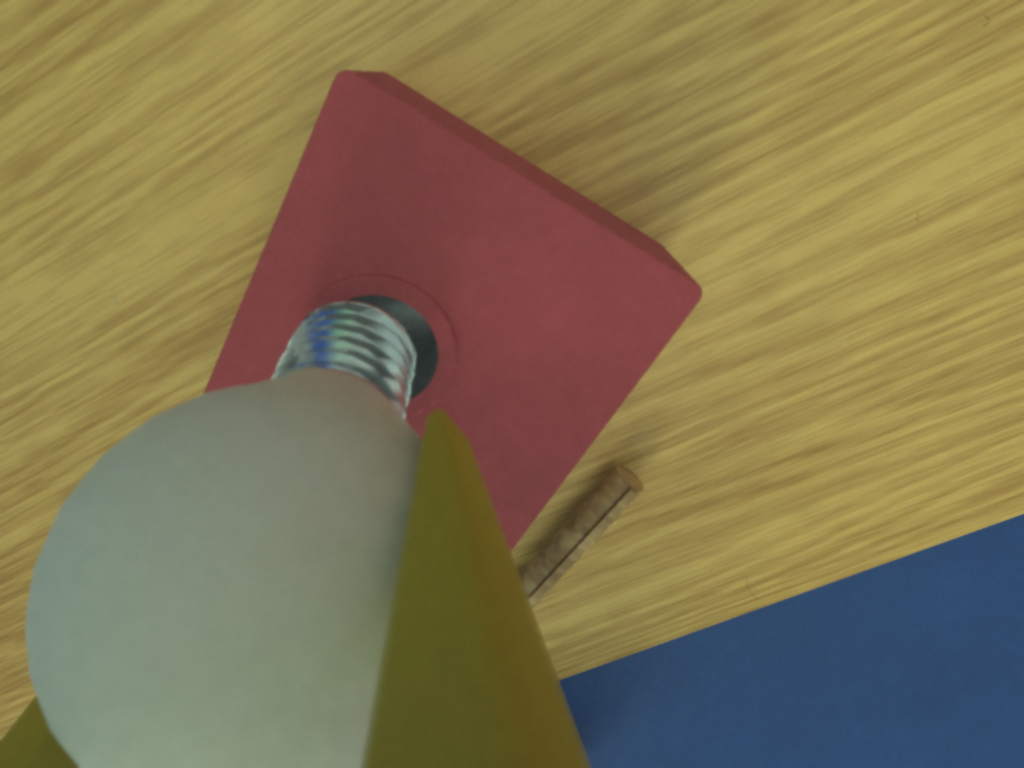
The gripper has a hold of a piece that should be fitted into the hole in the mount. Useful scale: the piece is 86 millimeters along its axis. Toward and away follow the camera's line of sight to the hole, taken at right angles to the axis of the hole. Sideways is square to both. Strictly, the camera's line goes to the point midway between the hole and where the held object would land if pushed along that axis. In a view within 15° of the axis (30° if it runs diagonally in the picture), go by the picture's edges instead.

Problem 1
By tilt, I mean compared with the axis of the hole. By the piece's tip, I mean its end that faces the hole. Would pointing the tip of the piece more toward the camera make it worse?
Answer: Yes
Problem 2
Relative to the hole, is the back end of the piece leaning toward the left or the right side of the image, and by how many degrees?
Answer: Toward the right side, 5 degrees
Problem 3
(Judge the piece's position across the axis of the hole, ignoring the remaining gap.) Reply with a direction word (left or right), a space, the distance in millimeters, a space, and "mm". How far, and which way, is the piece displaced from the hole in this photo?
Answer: left 4 mm
